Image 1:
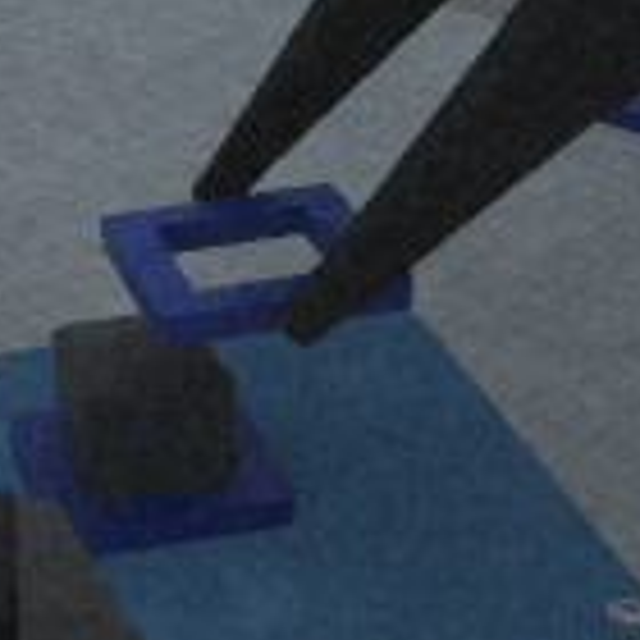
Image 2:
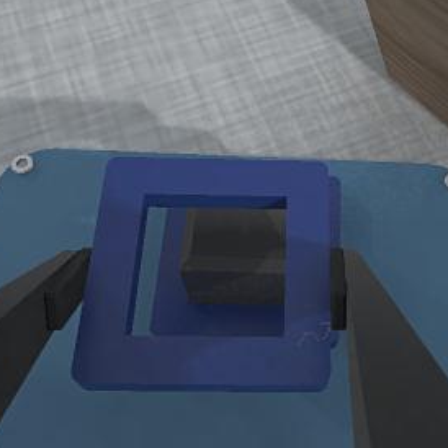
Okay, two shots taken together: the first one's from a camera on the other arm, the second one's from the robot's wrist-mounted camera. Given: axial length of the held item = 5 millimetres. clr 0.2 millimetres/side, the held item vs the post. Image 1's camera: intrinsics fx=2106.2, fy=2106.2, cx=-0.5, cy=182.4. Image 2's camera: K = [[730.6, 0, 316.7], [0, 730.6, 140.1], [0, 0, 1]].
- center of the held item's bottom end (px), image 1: (251, 275)
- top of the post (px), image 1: (139, 342)
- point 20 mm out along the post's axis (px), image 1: (132, 222)
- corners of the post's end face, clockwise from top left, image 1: (64, 324), (185, 307), (217, 361), (90, 380)
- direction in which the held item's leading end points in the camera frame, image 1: [0.08, 0.92, 0.38]
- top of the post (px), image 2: (247, 209)
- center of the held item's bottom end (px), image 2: (212, 273)
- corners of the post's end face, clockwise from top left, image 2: (201, 163), (300, 167), (296, 259), (190, 255)
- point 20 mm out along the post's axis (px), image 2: (242, 156)
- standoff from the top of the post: 10 mm
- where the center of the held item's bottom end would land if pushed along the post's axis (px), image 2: (217, 295)
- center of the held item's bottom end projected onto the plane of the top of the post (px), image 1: (253, 338)
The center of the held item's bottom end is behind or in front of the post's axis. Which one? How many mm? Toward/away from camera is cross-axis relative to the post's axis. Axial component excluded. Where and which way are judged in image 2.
in front, 16 mm
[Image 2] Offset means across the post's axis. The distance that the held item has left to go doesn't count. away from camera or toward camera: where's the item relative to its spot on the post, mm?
toward camera, 16 mm
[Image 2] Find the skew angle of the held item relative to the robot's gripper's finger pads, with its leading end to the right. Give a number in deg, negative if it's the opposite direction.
-3
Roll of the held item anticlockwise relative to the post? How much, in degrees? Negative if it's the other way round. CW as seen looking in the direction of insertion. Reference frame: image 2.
1
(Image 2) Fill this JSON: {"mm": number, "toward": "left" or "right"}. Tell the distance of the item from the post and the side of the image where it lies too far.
{"mm": 7, "toward": "left"}
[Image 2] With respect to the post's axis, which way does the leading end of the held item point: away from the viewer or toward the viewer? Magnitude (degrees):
0°
